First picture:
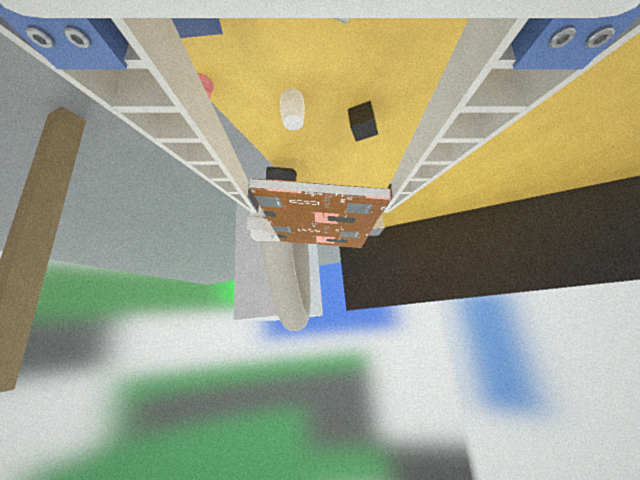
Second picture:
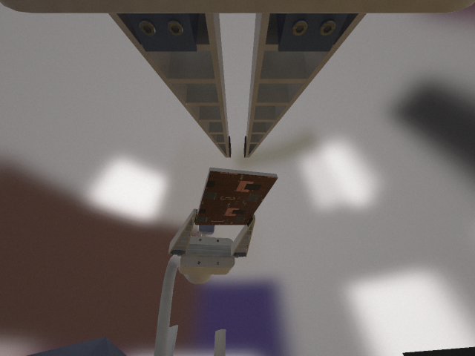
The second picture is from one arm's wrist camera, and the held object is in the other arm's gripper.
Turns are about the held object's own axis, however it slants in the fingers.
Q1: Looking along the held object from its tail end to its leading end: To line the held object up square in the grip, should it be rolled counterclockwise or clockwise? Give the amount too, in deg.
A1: 5° counterclockwise
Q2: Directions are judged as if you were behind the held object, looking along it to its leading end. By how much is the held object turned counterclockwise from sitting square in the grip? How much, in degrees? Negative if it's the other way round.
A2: -5
